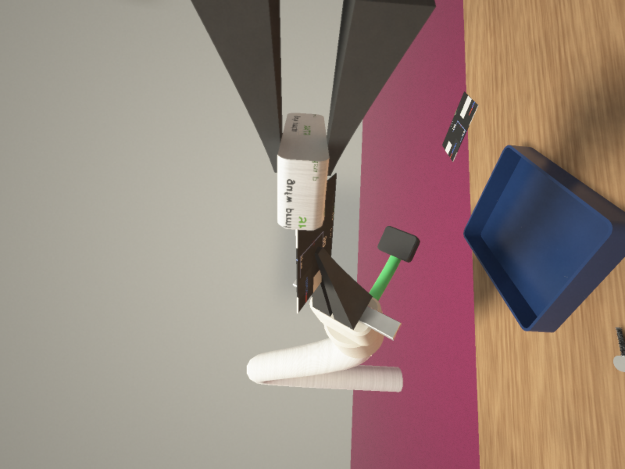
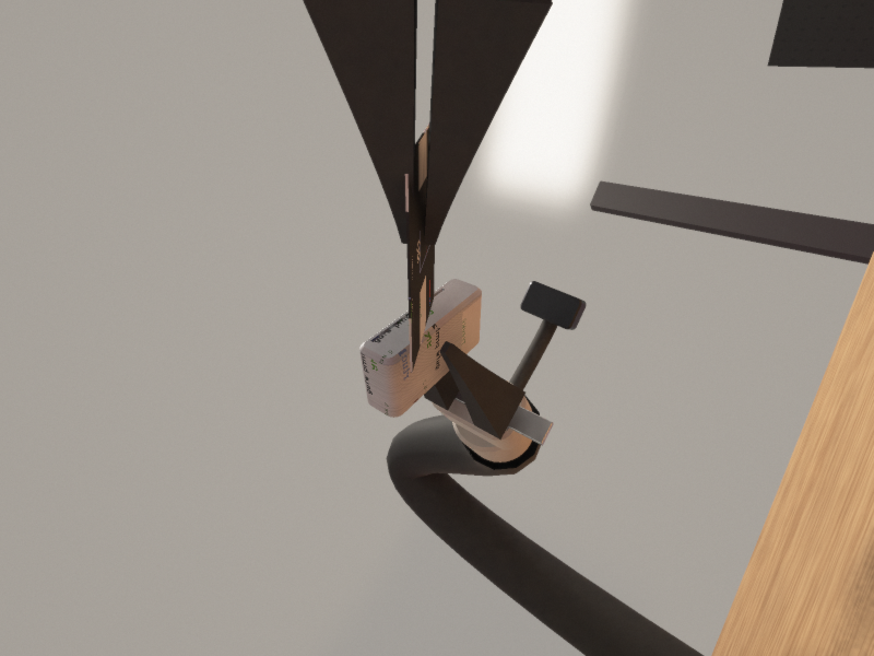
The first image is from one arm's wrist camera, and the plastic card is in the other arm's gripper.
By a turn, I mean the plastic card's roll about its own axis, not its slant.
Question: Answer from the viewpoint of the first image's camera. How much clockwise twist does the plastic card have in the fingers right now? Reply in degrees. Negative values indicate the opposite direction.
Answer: -10
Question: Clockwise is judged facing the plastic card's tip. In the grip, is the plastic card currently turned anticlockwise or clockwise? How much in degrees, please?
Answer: 10 degrees anticlockwise
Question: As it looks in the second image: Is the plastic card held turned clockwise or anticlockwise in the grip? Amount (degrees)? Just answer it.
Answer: 10 degrees clockwise
